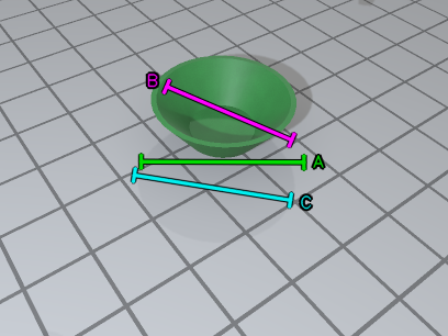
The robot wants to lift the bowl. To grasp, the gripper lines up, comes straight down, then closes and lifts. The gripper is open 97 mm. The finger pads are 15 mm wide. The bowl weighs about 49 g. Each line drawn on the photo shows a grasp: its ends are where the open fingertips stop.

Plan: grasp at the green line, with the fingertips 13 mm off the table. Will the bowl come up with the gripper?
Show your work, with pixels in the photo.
Open fingertips: (141, 161) and (303, 162)
Way in: clear.
The fingers overlap it by 17 mm from their tips.
They only catch its edge, so the first finger pushes it aside.
Answer: No
